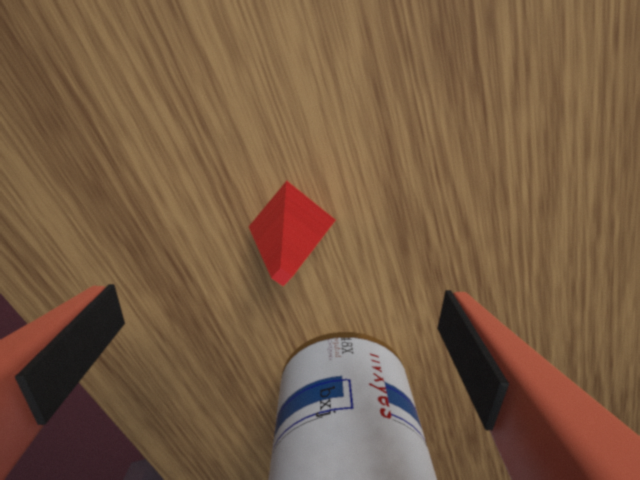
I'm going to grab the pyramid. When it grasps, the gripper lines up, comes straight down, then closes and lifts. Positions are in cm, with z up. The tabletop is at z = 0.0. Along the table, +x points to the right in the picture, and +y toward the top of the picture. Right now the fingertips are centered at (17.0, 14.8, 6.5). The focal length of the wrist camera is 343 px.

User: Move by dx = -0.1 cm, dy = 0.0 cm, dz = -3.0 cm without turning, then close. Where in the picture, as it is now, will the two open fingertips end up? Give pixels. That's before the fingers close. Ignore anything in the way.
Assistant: (158, 257) and (413, 261)

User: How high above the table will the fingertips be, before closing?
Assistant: 3.6 cm

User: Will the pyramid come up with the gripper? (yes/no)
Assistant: yes
